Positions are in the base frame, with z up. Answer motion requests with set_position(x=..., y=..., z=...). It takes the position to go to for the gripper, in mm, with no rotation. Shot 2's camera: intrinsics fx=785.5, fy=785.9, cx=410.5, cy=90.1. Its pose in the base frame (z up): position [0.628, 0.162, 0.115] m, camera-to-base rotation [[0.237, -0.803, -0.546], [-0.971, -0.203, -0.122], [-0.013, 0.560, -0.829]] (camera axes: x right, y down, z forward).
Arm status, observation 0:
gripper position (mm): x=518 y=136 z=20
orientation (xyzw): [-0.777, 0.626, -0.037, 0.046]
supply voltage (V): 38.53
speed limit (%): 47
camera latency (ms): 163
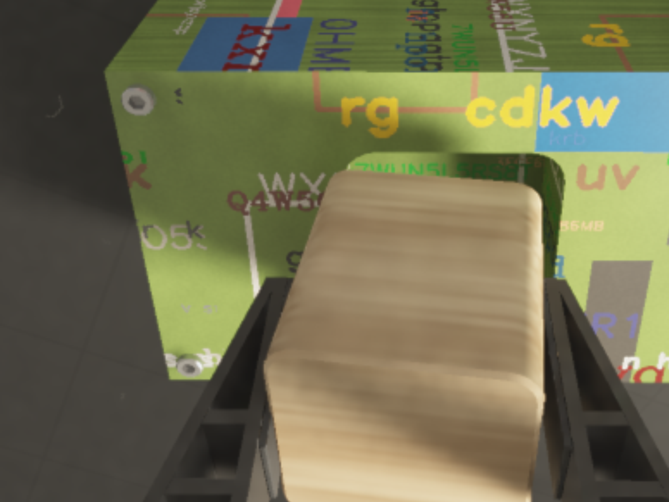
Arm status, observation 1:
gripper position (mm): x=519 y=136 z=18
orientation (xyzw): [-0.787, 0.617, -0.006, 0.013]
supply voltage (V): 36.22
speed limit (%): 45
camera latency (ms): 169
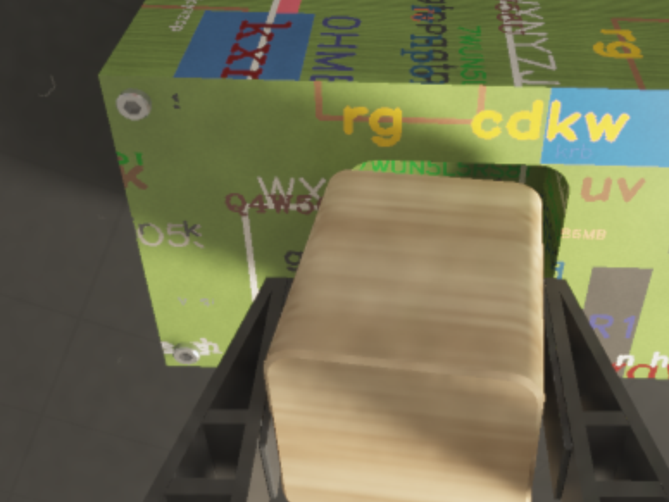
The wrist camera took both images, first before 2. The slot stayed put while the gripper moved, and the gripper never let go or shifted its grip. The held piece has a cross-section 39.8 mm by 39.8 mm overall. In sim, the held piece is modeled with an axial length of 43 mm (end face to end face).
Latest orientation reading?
[-0.787, 0.617, -0.006, 0.013]
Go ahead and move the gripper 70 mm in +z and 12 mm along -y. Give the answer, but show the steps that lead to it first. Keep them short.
Now at x=519 y=136 z=18
Move by x=0 y=-12 z=70
x: 519 + 0 = 519
y: 136 - 12 = 124
z: 18 + 70 = 88
Final answer: set_position(x=519, y=124, z=88)
